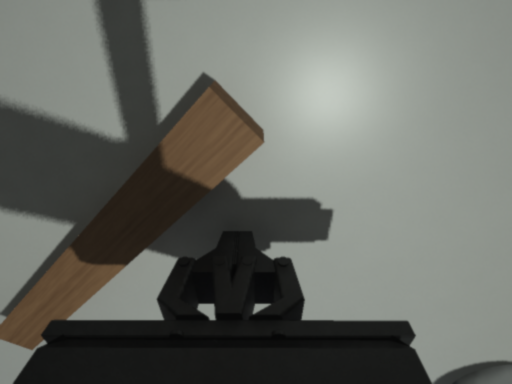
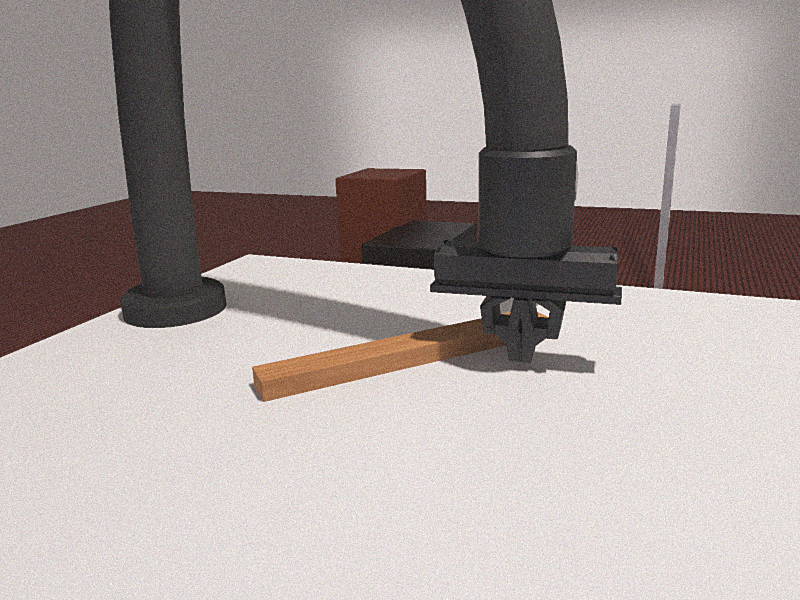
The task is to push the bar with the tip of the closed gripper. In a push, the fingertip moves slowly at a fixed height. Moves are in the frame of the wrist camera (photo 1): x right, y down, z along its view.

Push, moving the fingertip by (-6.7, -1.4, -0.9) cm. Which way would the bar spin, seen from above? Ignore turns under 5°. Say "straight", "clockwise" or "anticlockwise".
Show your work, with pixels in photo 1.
The push goes from (238, 246) to (100, 222).
In photo 1, it goes mostly left.
The center of mass is at (95, 256).
The push's line passes above the center of mass.
Pushing left, above the center of mass, turns it counterclockwise.
Answer: anticlockwise
